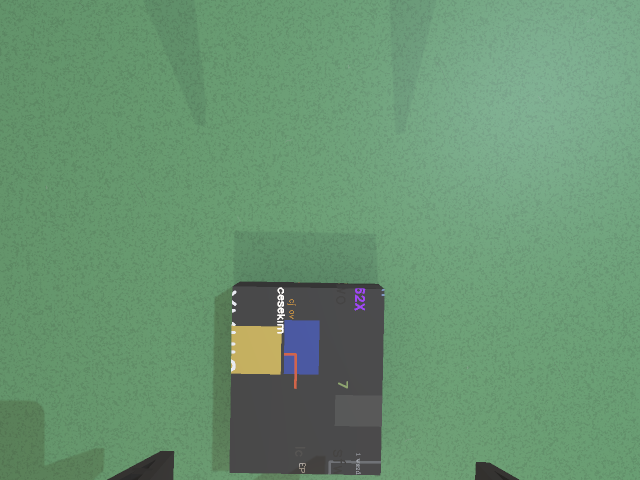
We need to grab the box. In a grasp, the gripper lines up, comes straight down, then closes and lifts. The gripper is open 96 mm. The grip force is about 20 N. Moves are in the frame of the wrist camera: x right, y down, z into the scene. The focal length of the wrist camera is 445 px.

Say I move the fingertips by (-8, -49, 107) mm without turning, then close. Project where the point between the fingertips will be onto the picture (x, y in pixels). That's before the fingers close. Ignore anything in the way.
(308, 286)

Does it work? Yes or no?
Yes

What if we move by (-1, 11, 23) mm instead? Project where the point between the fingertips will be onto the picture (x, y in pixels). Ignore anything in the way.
(321, 471)

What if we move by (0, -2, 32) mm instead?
(323, 425)

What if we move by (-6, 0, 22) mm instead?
(308, 442)

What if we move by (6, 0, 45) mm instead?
(337, 418)

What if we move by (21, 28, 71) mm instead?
(367, 456)
